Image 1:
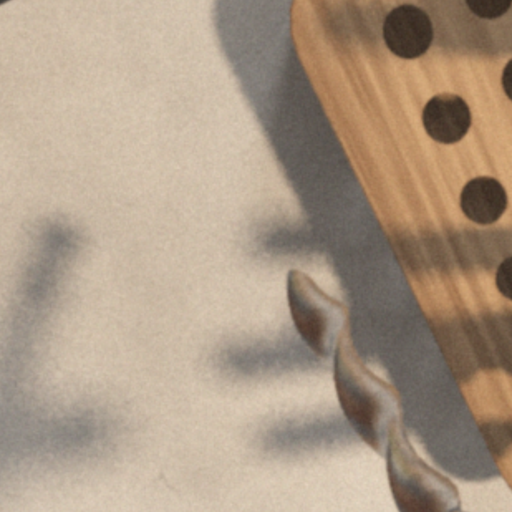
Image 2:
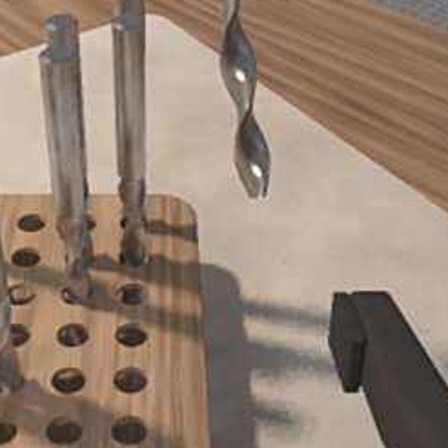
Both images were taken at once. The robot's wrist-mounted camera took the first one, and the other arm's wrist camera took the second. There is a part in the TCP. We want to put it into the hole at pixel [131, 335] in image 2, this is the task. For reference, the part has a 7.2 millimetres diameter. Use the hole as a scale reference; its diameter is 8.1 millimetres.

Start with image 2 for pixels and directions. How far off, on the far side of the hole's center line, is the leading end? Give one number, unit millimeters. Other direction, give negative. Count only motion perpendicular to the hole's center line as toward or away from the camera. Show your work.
Leading end at (257,196), hole at (131,335)
Gap along the axis ≈ 45.7 mm
Pushed straight in, it lands at (242,351)
Its miss has a component of 12.4 px to the near side
Scale that way ≈ 3.09 px/mm
Offset = 12.4 / 3.09 = 4.0 mm
Answer: -4.0
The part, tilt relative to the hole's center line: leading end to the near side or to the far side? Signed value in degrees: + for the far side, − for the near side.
-31
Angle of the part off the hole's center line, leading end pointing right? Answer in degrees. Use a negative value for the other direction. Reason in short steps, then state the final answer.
Leading end at (257,196)
30 mm back along its center line: (235,43)
If it were straight, that would be at (271,60)
The difference has a component of 31.7 px left
At about 5.42 px/mm, that's 31.7 / 5.42 = 5.8 mm
Its rear end leans asin(5.8 / 30) = 11° that way, so its leading end points right
Answer: 11
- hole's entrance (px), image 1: (483,200)
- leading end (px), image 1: (303,287)
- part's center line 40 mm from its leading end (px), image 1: (416,479)
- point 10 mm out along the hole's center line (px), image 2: (130,305)
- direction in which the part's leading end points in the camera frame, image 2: [0.17, 0.97, 0.19]
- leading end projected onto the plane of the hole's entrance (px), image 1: (327,238)
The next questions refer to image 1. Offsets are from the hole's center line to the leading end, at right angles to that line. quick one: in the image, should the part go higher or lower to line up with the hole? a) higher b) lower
a
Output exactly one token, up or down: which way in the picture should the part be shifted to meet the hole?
up
